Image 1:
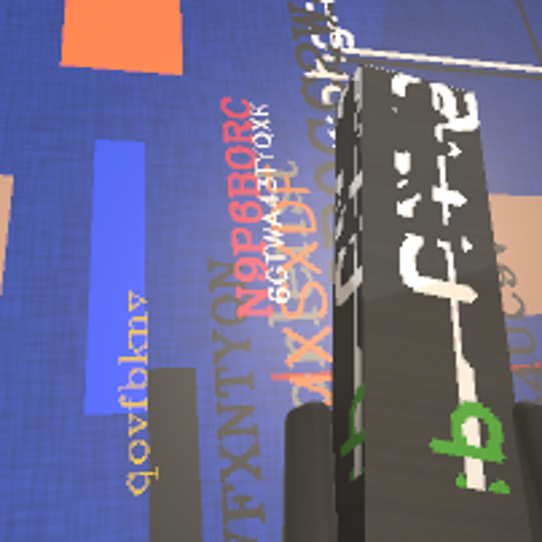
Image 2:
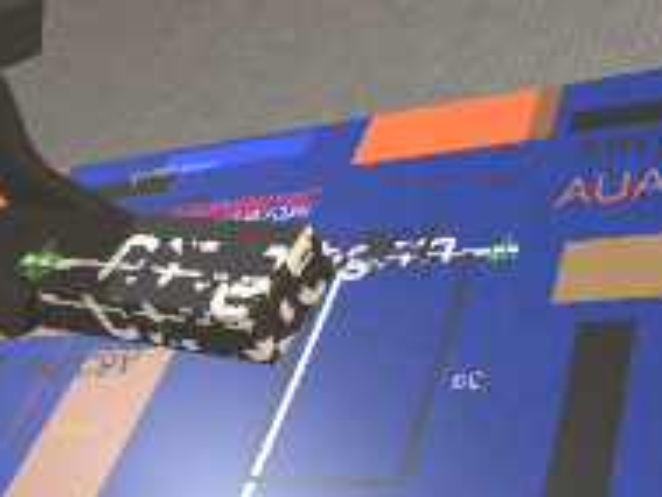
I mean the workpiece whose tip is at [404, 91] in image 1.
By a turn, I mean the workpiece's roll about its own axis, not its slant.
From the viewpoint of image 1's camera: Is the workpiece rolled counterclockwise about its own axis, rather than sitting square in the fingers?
No
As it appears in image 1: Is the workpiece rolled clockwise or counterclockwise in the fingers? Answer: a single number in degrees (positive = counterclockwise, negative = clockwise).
-19
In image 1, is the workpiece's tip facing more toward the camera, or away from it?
Away
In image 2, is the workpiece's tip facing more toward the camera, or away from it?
Toward
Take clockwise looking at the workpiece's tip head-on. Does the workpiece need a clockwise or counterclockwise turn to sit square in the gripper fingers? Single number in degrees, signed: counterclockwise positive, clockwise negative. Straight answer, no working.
-19
